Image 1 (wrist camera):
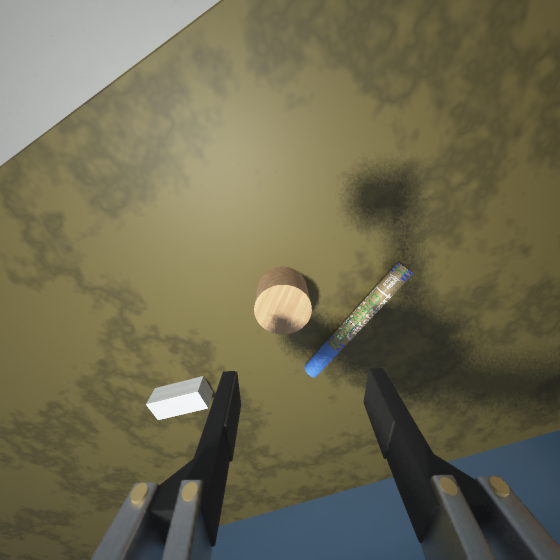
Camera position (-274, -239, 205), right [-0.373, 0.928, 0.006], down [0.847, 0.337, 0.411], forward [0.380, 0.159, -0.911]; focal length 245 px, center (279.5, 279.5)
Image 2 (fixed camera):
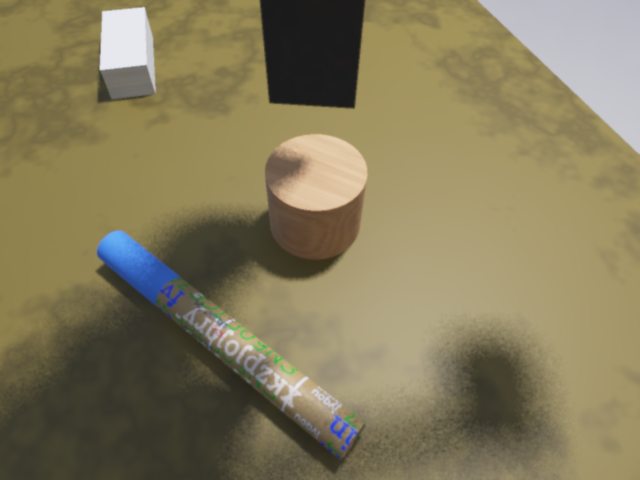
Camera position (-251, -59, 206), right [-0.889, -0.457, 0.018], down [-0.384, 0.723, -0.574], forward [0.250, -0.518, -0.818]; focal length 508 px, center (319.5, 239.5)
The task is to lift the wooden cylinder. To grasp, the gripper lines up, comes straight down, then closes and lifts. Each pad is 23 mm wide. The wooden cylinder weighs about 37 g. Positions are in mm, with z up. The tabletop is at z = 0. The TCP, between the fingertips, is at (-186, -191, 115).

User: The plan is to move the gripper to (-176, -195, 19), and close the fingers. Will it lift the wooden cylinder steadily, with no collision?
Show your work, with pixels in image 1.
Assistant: Open fingertips: (247, 305) and (320, 303)
Their height above the table: 19 mm
Way in: clear.
The fingers overlap it by 19 mm from their tips.
Width at the pads: 45 mm
Once gripped, the pads press on it head-on.
Weight: about 37 g
Center of mass: (282, 299), 5 mm horizontally from the middle of where it's gripped
The pads can hold that.
Answer: Yes
